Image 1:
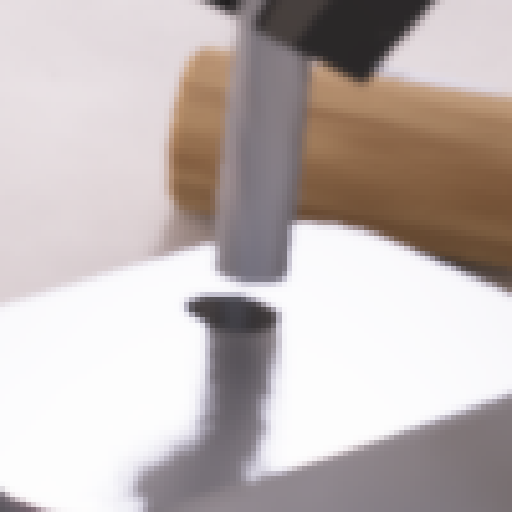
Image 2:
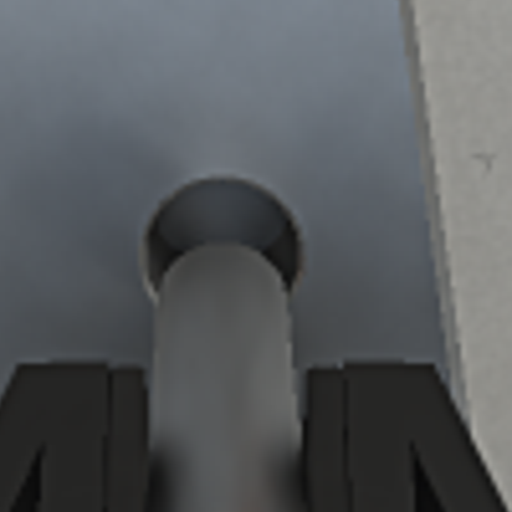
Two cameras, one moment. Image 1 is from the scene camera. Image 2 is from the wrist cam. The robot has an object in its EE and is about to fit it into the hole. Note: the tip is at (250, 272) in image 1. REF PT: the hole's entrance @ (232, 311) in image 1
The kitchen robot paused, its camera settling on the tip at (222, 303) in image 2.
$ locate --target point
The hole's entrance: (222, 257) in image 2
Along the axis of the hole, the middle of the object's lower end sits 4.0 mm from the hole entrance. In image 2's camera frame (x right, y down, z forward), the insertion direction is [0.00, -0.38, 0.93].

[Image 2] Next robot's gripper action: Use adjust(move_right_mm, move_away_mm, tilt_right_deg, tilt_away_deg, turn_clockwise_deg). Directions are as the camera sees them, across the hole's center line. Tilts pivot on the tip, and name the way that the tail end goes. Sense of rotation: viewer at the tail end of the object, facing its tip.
adjust(0.1, -1.7, 0, 0, 0)
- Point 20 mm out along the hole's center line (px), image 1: (252, 123)
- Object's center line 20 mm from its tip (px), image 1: (270, 83)
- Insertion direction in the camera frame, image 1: [-0.05, 0.96, 0.29]
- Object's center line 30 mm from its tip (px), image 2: (226, 499)
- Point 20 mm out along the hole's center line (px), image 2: (224, 368)
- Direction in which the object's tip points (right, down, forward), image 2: [0.00, -0.38, 0.93]
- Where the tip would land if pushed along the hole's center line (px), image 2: (221, 283)
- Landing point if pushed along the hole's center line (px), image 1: (246, 309)
